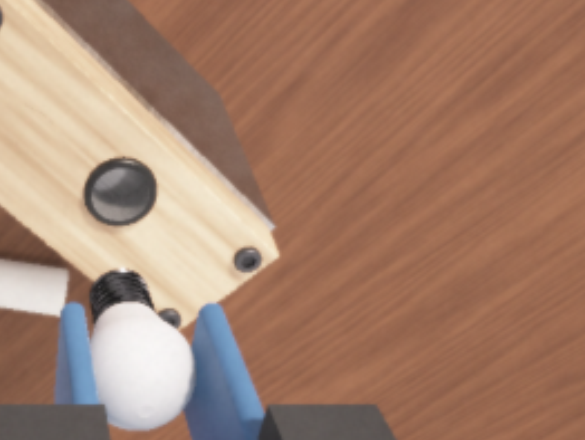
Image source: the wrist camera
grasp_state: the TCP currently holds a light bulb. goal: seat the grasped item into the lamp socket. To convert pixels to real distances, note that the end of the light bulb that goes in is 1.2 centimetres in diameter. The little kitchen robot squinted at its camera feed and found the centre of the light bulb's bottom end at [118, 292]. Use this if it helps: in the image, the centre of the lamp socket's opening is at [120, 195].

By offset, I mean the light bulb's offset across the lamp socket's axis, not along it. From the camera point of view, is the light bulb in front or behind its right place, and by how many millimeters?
Behind, 2.8 mm
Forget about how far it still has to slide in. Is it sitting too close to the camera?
No
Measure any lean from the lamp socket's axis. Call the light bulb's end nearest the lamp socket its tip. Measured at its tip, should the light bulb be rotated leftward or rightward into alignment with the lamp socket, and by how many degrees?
Rightward, 4°
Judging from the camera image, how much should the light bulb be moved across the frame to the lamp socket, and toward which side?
2.7 mm toward the right
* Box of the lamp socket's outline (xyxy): [91, 168, 150, 220]
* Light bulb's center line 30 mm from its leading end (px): [141, 392]
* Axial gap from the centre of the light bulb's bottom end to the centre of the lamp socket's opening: 34.9 mm
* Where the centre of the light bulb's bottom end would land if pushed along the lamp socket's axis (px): [110, 207]
